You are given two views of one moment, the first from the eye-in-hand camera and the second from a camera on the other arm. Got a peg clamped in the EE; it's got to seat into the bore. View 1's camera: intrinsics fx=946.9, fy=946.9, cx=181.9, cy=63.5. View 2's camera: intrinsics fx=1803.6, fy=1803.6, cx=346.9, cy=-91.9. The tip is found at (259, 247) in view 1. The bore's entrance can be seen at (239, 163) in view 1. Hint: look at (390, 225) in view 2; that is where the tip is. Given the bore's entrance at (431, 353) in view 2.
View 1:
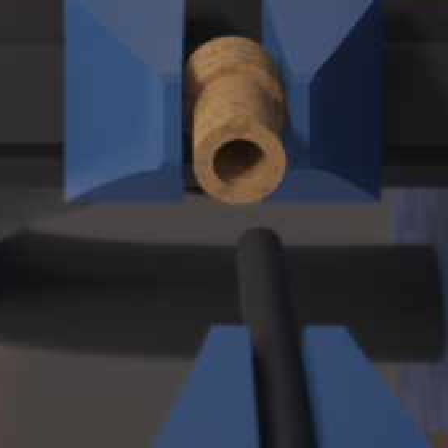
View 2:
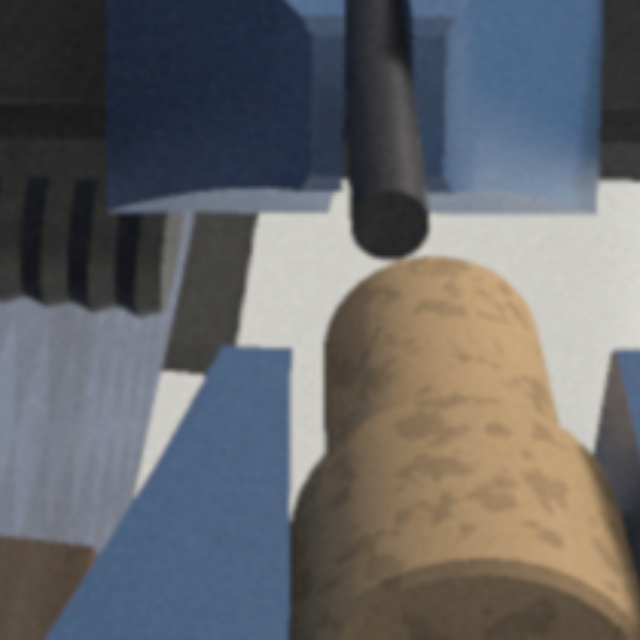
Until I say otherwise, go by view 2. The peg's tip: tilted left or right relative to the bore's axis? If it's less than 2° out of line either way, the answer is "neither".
neither
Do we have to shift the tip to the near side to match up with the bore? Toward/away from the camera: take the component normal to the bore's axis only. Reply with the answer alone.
yes
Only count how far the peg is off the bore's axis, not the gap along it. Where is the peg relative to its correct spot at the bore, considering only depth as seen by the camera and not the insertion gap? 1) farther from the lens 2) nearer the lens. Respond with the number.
1
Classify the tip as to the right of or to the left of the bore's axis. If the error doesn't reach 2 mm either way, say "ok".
ok
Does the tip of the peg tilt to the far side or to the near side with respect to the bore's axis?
far side
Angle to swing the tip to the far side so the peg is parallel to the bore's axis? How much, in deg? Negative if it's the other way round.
-2
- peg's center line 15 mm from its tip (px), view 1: (271, 339)
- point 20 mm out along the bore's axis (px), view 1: (249, 262)
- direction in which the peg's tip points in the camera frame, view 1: [0.01, -0.33, 0.95]
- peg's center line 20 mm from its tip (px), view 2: (377, 72)
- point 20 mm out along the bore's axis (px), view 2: (408, 166)
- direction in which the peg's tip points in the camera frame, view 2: [0.02, 0.34, -0.94]
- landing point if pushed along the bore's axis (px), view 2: (404, 377)
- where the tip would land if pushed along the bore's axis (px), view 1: (250, 173)
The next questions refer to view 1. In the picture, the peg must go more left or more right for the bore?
More left
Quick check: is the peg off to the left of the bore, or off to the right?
It's off to the right.
